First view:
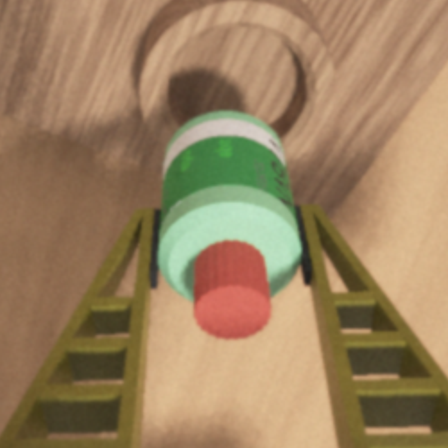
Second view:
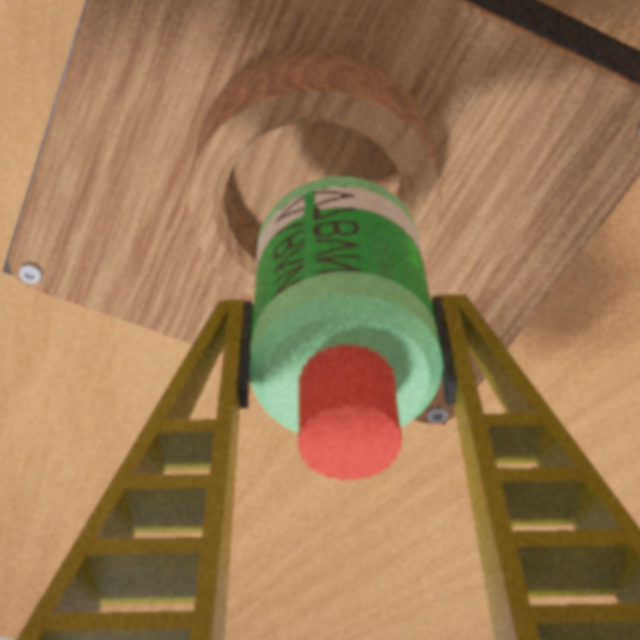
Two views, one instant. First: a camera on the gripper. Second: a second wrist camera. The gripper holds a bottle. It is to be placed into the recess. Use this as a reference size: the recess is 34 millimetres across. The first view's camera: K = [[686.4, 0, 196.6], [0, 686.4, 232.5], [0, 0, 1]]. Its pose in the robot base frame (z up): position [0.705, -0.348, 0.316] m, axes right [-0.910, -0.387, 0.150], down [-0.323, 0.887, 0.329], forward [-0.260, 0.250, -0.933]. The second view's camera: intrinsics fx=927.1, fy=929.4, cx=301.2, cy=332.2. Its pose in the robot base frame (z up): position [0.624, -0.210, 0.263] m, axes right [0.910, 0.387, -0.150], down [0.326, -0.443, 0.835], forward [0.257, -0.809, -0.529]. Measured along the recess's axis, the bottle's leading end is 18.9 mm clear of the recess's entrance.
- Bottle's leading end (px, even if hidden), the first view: (224, 159)
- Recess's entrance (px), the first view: (237, 98)
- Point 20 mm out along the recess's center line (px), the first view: (241, 141)
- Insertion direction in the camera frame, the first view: [0.00, -0.63, 0.78]
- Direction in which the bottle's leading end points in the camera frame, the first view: [0.00, -0.63, 0.77]
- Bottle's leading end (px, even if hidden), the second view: (338, 241)
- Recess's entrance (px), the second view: (314, 210)
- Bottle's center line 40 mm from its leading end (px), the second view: (347, 402)
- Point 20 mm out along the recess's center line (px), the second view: (315, 271)
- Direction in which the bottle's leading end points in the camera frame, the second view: [0.00, -0.61, 0.79]
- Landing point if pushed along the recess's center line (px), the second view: (334, 185)
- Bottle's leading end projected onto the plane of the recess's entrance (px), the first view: (221, 117)

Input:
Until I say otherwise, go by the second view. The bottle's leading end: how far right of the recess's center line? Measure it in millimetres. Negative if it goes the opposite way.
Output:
3.9

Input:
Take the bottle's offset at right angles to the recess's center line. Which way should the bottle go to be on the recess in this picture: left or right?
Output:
left

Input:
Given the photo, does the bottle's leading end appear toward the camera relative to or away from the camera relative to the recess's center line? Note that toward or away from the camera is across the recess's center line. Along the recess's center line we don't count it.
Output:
Toward

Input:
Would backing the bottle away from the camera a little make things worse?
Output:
No

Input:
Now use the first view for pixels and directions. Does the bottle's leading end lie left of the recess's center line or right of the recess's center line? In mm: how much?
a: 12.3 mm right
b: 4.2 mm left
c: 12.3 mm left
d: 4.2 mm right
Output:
b

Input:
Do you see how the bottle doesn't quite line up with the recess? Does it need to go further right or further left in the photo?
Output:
It needs to go further right.
